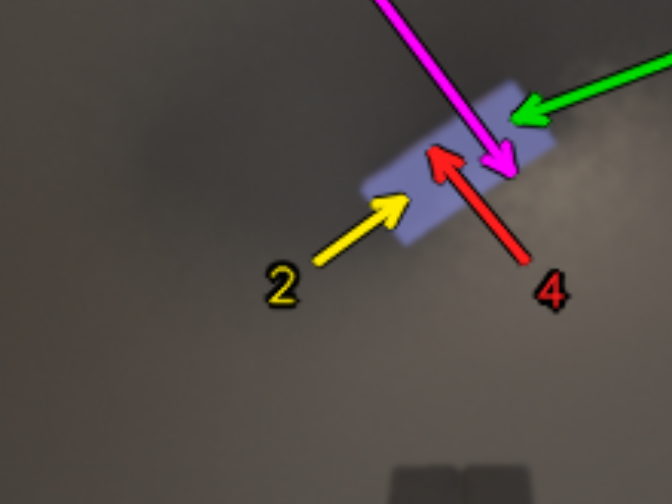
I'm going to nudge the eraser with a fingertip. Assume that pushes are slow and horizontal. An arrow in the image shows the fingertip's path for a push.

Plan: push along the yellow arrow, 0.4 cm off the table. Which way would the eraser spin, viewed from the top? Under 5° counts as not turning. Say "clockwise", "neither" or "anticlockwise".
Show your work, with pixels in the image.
The push goes from [318, 261] to [402, 199].
In the image, it goes mostly right.
The center of mass is at [457, 161].
The push's line passes through the center of mass.
Pushing right, through the center of mass, slides it with almost no turn.
Answer: neither
